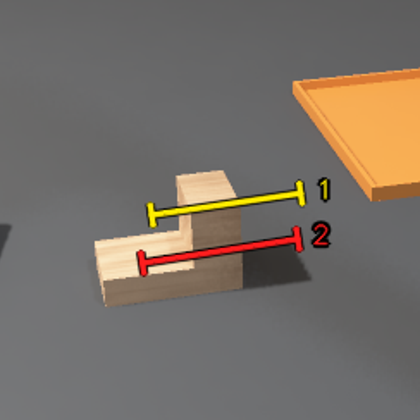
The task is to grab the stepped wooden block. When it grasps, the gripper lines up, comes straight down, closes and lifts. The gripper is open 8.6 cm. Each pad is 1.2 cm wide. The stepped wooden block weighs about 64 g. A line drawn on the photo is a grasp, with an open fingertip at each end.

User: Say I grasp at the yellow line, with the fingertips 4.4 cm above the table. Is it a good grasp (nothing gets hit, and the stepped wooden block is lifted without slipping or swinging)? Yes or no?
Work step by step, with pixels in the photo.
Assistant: Open fingertips: [151, 215] and [300, 193]
Way in: clear.
The fingers overlap it by 0.8 cm from their tips.
Width at the pads: 2.7 cm
Once gripped, the pads press on it head-on.
Weight: about 64 g
Center of mass: [184, 244], 1.5 cm horizontally from the middle of where it's gripped
The pads can hold that.
Answer: Yes
